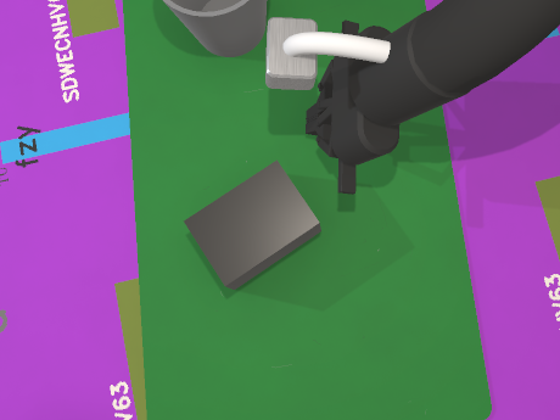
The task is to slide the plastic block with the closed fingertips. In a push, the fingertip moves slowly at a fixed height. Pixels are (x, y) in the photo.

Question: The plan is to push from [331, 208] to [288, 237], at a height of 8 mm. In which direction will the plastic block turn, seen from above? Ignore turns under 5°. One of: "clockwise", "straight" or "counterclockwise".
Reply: clockwise
